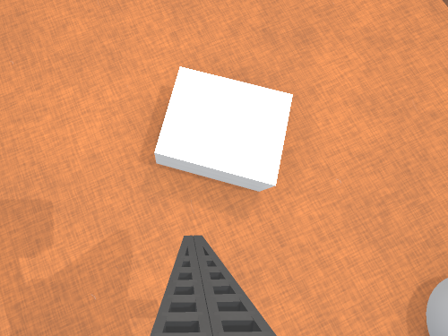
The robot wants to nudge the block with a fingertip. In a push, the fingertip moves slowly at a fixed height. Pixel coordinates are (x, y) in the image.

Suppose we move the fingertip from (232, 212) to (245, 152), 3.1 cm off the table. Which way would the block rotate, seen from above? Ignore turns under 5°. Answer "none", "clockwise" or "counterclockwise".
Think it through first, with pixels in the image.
In the image, it goes mostly up.
The center of mass is at (220, 130). Projected to the push's height, it's at (223, 125).
The push's line passes right of the center of mass.
Pushing up, right of the center of mass, turns it counterclockwise.
Answer: counterclockwise
